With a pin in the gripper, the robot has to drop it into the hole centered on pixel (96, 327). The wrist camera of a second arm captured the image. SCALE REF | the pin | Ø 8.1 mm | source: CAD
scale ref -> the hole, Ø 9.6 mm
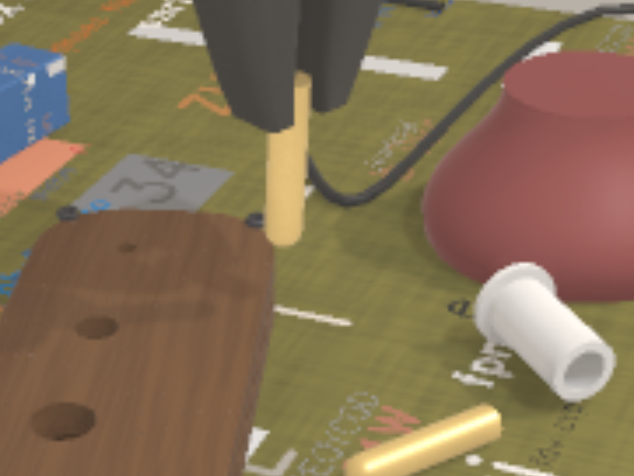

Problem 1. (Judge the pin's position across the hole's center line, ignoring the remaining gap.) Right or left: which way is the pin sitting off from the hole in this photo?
right
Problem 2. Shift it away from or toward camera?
Toward
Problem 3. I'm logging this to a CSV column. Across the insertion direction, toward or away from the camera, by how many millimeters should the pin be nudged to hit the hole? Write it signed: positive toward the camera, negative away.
7
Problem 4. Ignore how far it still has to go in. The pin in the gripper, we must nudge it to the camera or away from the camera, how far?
To the camera, 7 mm.
